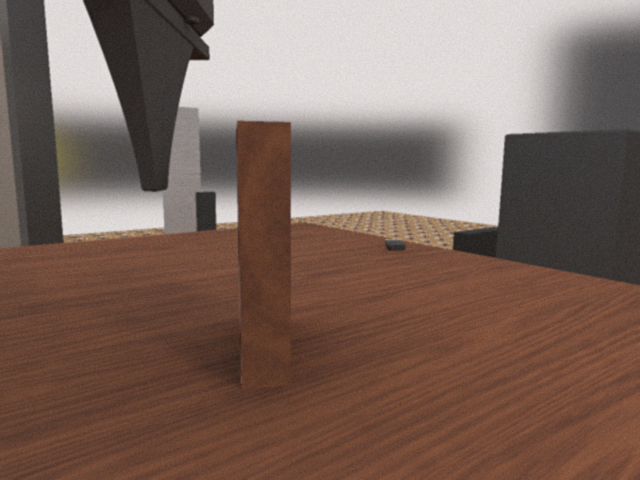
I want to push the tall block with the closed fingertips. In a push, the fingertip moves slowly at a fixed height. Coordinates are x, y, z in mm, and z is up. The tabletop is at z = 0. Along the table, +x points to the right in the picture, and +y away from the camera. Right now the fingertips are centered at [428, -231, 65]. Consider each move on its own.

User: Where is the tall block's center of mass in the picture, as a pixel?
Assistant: [259, 243]

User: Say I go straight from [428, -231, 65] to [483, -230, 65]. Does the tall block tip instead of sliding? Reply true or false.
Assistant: true

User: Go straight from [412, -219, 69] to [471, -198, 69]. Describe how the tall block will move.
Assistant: It starts to tip over.
